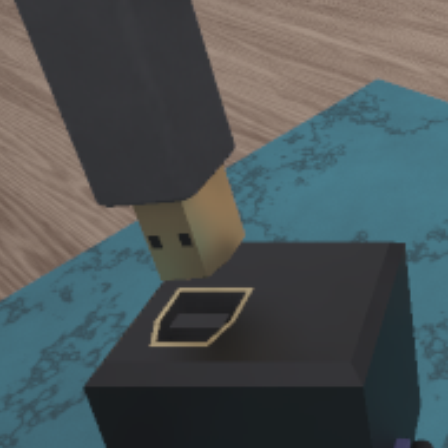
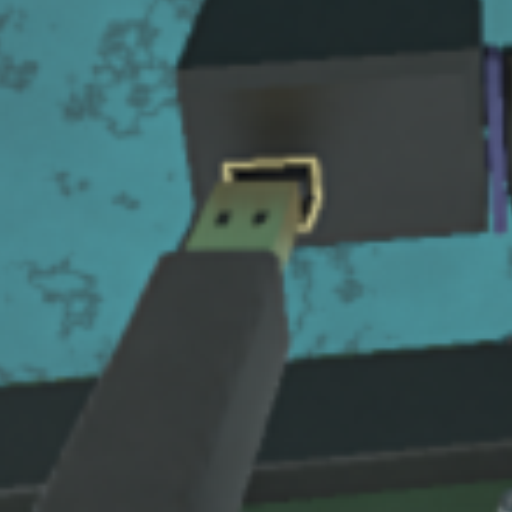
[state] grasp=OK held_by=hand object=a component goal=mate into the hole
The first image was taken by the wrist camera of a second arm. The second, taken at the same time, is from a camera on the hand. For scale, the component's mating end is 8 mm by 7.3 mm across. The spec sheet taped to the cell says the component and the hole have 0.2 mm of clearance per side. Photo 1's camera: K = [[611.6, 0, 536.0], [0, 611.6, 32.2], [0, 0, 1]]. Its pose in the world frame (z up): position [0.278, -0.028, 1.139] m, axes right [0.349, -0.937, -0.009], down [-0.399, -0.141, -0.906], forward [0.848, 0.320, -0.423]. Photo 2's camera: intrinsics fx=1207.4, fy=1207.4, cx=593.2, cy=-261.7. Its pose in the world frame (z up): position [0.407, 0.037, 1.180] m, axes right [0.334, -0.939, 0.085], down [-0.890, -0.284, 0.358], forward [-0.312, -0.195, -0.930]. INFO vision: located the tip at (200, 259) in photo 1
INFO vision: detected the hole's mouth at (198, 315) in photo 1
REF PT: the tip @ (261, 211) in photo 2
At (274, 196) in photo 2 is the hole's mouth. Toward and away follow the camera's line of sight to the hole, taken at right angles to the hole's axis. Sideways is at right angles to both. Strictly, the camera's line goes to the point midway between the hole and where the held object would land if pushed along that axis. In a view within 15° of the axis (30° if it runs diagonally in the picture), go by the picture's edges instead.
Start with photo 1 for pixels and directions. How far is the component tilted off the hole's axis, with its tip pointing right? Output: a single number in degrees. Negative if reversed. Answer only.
+4
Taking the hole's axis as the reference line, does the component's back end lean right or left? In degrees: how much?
left, 4°
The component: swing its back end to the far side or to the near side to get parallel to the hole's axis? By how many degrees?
near side, 4°
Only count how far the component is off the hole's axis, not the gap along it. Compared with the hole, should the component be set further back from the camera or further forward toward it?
Further forward
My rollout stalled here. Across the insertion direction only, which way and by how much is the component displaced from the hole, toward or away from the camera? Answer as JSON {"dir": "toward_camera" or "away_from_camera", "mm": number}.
{"dir": "away_from_camera", "mm": 2.4}
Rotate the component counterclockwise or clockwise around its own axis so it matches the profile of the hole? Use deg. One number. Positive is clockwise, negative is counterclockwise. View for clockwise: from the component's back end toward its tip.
0
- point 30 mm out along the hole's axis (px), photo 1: (140, 97)
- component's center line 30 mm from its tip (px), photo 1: (121, 31)
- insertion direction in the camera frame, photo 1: [0.00, 0.93, 0.37]
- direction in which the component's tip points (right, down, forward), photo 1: [0.09, 0.93, 0.35]
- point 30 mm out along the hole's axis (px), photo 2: (215, 438)
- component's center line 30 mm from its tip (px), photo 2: (157, 472)
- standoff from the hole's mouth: 6.1 mm
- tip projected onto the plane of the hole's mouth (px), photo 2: (271, 172)
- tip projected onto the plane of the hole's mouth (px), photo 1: (210, 297)
